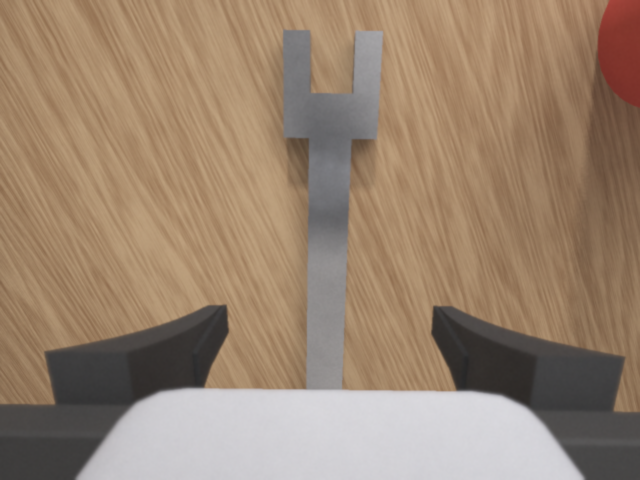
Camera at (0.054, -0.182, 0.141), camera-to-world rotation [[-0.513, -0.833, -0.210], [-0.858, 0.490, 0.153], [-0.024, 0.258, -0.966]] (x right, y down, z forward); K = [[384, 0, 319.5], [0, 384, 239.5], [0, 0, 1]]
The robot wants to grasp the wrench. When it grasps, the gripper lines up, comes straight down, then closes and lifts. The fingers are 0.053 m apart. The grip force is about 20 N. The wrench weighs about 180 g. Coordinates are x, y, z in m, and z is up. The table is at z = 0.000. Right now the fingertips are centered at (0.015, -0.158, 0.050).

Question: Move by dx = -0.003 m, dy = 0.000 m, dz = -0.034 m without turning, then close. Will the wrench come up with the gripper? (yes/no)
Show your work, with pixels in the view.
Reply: Open fingertips: (258, 281) and (410, 282)
Their height above the table: 0.015 m
Way in: clear.
Between the pads: nothing. They close 0.007 m short of it.
Answer: no

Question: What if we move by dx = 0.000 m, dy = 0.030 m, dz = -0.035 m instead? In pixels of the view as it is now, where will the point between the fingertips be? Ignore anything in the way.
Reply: (257, 312)

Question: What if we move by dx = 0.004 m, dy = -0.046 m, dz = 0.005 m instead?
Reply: (495, 222)

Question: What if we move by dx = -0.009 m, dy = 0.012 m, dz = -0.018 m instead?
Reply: (313, 333)

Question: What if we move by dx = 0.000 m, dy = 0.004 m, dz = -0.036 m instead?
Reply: (320, 276)
